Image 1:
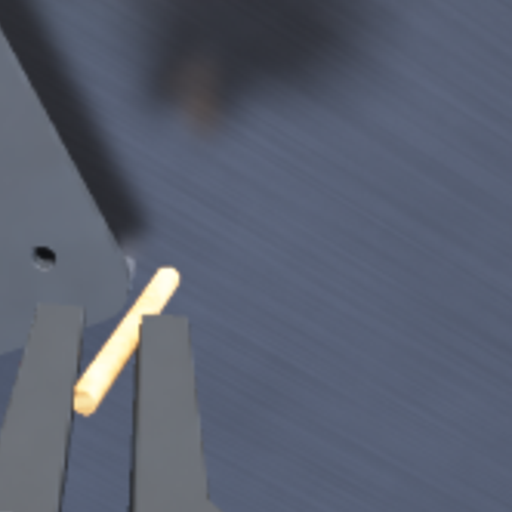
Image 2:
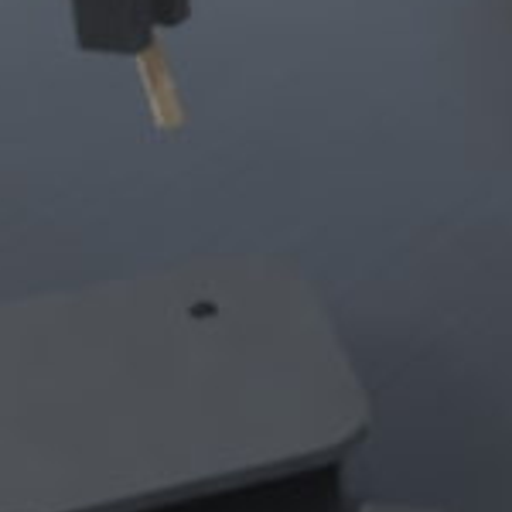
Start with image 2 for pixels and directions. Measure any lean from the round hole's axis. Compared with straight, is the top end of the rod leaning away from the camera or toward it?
Toward
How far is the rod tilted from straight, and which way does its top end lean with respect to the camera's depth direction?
10.0 degrees, top end toward the camera
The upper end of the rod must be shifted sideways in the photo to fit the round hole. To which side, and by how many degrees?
Right, 6.0°
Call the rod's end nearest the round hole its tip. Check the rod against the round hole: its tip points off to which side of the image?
Right
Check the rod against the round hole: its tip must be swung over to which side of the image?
Left
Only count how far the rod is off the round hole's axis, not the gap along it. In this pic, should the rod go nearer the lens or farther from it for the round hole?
Nearer
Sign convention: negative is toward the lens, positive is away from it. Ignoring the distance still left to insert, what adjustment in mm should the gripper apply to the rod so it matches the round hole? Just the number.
-35
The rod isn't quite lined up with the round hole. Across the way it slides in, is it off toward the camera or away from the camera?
away
